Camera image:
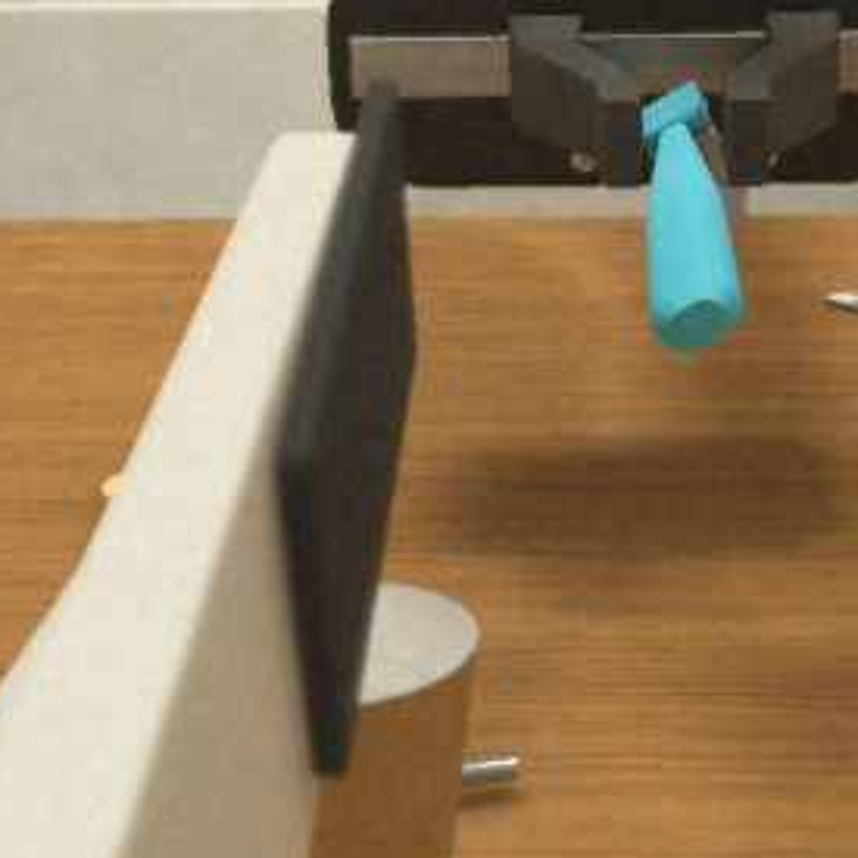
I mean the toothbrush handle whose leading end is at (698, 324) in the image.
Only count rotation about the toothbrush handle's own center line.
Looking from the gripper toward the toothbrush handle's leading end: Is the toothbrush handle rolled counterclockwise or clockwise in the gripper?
clockwise
